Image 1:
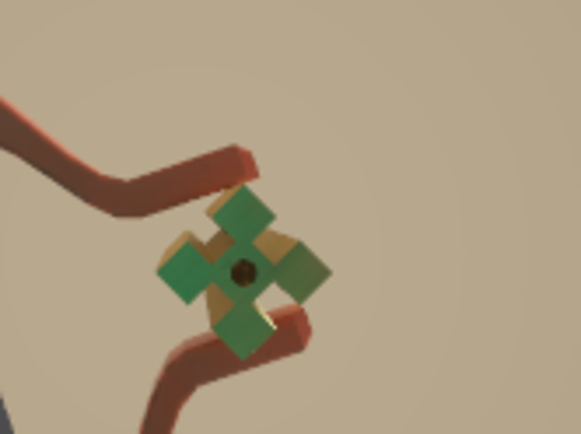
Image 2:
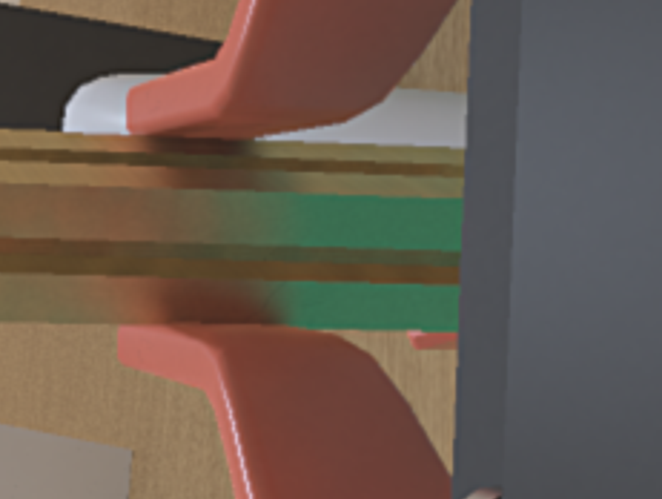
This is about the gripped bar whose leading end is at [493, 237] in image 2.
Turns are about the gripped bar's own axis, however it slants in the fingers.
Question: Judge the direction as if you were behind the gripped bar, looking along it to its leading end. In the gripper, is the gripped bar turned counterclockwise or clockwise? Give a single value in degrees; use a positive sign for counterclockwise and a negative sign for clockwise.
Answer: -26
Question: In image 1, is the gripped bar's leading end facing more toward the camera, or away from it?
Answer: toward
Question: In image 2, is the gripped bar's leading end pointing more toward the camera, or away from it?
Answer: away
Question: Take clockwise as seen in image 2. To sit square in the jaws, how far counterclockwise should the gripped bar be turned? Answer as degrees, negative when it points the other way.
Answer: +26
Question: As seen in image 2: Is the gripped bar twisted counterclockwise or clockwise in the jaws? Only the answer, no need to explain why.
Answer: clockwise
